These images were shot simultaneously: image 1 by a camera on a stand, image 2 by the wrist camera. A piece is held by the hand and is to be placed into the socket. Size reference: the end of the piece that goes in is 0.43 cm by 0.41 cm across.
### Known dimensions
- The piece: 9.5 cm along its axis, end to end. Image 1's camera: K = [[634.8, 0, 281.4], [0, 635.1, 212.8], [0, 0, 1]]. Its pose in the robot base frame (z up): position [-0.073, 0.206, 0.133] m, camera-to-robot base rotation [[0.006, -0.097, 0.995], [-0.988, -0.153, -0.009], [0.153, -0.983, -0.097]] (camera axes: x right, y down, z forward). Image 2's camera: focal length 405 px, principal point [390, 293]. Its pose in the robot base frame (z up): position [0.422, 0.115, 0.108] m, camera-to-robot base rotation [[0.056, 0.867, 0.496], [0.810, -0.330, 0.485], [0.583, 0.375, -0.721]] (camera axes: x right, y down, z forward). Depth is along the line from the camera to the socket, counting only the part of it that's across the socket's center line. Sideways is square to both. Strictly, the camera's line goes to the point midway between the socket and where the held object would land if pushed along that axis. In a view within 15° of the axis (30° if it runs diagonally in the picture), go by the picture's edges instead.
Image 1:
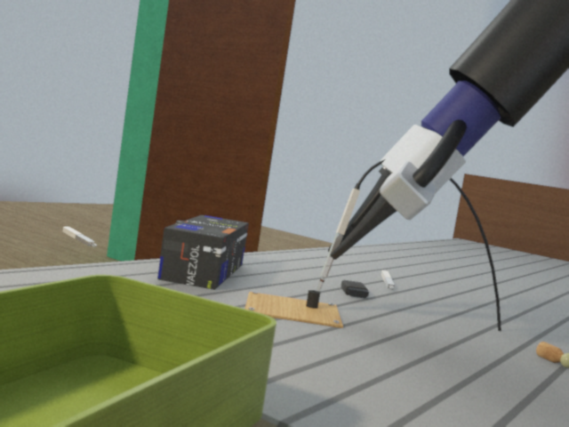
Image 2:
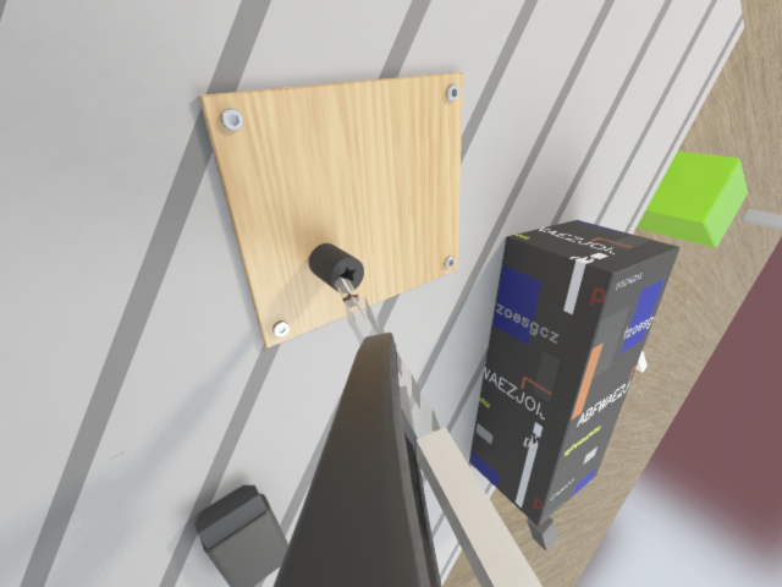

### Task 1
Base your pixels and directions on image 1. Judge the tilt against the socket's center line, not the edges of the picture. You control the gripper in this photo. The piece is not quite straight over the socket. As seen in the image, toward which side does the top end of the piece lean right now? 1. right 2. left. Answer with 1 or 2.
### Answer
1

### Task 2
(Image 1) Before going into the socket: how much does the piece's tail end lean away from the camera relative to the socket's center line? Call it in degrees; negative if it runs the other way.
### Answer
11

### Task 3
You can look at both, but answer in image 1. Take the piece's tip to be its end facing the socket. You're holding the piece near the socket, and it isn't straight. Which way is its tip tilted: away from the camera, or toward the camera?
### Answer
toward
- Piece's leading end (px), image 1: [318, 290]
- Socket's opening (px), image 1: [314, 291]
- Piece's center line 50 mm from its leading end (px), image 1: [338, 237]
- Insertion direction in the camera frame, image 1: [-0.15, 0.98, 0.10]
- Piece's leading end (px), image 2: [340, 280]
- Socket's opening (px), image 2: [348, 275]
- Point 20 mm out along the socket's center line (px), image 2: [389, 303]
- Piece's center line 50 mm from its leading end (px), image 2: [421, 427]
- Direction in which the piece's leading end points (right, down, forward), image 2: [-0.40, -0.57, 0.72]
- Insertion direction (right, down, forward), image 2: [-0.58, -0.37, 0.72]
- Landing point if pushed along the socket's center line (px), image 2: [338, 279]
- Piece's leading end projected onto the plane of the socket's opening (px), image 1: [318, 291]
